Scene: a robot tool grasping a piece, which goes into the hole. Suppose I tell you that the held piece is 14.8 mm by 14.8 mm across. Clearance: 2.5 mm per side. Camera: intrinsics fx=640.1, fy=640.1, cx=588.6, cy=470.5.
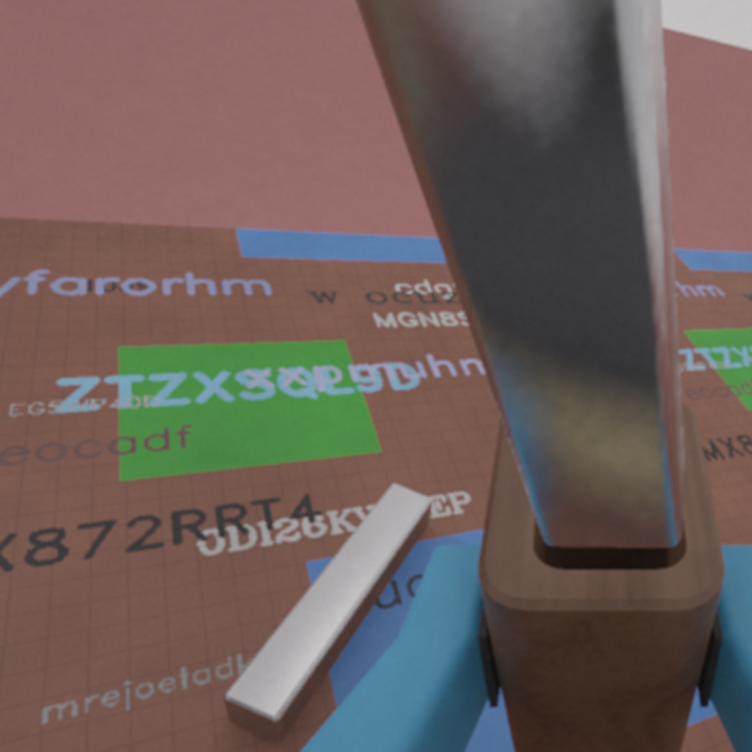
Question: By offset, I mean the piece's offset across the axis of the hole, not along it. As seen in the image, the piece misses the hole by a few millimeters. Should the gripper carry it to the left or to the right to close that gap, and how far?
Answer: To the left, 1 mm
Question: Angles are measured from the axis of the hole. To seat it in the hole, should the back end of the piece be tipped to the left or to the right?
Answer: right
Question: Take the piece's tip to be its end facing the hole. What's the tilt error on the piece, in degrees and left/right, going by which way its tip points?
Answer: 8° right
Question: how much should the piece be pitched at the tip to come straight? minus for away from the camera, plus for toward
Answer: +5°
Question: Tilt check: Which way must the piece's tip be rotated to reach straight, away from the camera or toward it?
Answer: The tip must be rotated 5° toward the camera.
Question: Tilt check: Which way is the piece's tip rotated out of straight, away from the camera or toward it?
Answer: The tip is rotated 5° away from the camera.
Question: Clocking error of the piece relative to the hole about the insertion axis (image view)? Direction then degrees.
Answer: CW 7 deg
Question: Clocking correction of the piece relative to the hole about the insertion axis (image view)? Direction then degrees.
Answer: CCW 7 deg
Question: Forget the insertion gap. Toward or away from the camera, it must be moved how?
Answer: Away from the camera
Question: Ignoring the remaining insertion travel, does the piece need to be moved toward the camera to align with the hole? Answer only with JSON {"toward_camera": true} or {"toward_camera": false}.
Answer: {"toward_camera": false}
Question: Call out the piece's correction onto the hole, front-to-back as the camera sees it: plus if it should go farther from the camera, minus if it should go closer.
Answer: +9 mm
